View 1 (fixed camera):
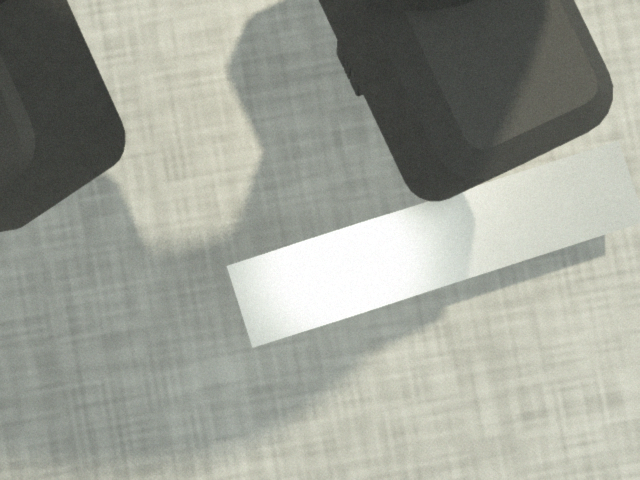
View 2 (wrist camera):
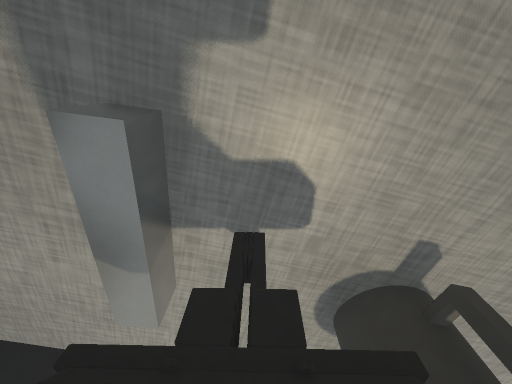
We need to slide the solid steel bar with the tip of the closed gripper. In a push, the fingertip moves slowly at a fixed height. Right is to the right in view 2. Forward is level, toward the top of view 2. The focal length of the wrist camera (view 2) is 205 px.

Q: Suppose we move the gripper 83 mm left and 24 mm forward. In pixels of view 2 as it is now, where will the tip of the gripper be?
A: [83, 203]

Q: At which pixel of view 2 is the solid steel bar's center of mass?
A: [135, 232]

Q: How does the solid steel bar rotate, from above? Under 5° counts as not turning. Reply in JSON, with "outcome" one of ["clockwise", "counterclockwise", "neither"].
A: {"outcome": "counterclockwise"}

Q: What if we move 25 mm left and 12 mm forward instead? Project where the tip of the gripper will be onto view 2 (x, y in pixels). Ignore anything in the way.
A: [201, 223]

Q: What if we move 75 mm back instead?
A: [251, 323]

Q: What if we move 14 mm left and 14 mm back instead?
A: [226, 260]

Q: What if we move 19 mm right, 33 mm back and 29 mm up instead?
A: [285, 335]

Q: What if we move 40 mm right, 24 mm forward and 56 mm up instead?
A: [400, 326]
